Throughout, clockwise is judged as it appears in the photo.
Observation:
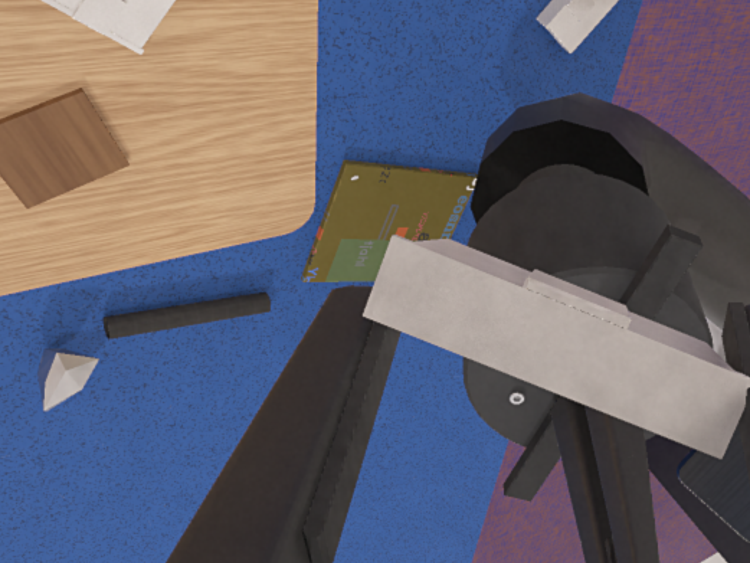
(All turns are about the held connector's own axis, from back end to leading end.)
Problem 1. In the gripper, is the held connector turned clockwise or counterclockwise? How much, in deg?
clockwise, 19°
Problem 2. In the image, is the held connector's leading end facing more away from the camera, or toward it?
away
